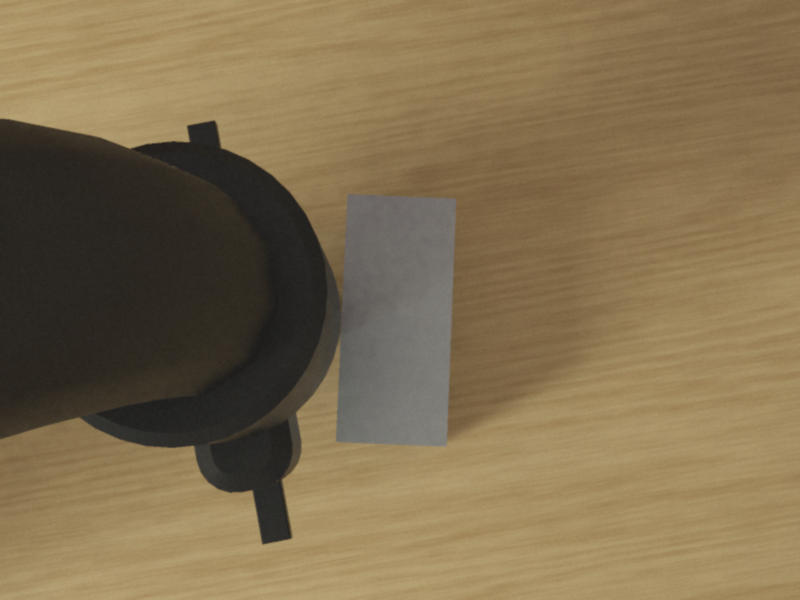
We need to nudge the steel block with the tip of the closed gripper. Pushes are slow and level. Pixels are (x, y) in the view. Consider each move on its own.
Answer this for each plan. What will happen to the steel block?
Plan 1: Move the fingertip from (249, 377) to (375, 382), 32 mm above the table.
It slides, and turns counterclockwise by about 20° (seen from above).
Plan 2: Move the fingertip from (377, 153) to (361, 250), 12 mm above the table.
It slides, and turns counterclockwise by about 15° (seen from above).
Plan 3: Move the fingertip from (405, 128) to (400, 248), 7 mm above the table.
It slides along with almost no turn.
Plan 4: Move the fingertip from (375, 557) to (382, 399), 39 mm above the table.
It slides along with almost no turn.
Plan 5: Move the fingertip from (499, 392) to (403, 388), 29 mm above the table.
It slides, and turns clockwise by about 20° (seen from above).
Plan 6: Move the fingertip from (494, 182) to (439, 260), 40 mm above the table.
It slides, and turns counterclockwise by about 10° (seen from above).
